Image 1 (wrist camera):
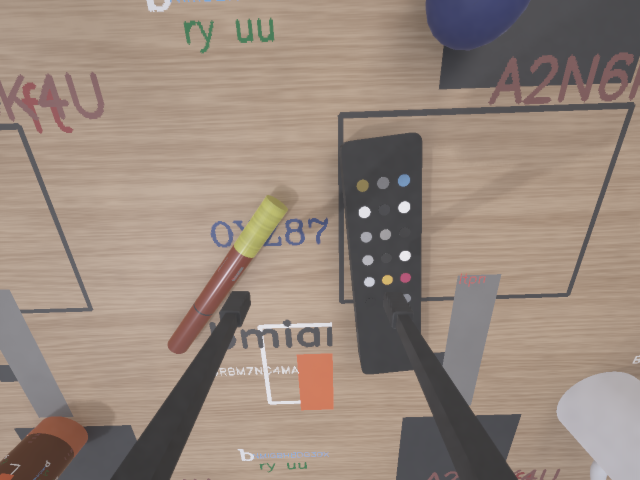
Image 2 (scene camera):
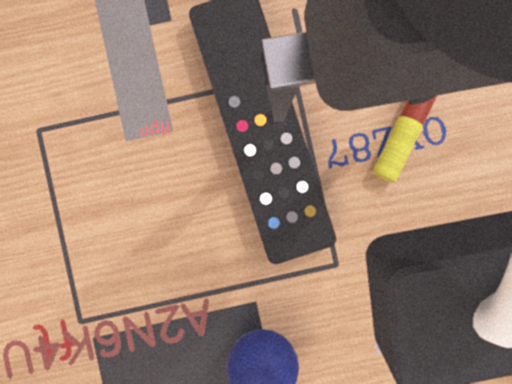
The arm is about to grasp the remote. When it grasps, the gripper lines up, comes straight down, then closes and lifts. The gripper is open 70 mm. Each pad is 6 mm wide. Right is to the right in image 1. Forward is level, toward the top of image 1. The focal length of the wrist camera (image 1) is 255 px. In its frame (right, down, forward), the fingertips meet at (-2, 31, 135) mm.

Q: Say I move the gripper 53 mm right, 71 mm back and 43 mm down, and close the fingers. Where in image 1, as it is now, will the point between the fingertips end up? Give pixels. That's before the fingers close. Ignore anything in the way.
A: (385, 346)

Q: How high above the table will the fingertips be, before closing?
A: 10 mm

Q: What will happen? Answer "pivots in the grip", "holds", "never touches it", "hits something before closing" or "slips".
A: holds
